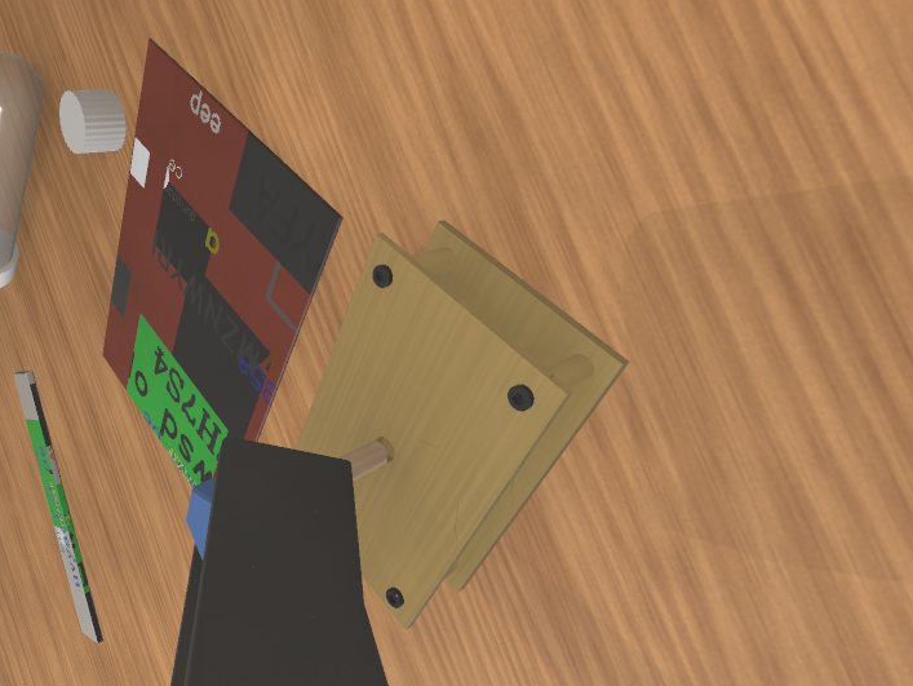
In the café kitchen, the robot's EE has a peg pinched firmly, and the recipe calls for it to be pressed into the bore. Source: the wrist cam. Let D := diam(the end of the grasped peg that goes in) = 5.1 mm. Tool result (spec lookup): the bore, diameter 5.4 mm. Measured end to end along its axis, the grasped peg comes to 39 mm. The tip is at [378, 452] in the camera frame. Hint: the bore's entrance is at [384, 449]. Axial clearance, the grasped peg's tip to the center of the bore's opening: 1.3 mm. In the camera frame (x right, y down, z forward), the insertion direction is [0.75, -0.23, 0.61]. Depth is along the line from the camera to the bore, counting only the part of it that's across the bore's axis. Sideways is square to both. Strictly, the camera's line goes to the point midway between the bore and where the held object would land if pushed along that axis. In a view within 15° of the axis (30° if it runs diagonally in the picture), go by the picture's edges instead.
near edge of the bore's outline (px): [392, 445]
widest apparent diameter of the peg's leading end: 26 px
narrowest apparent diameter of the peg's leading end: 15 px
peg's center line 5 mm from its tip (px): [360, 461]
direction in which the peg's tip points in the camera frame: [0.76, -0.26, 0.59]
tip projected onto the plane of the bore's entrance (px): [382, 450]

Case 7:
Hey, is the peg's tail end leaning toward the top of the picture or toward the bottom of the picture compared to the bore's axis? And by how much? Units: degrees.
1.3 degrees down

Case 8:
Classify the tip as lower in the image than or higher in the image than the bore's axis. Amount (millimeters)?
0.0 mm

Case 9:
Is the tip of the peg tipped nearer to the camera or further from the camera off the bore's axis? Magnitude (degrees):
2.1 degrees nearer

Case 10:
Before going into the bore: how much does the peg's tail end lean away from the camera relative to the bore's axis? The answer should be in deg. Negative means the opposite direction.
2.1
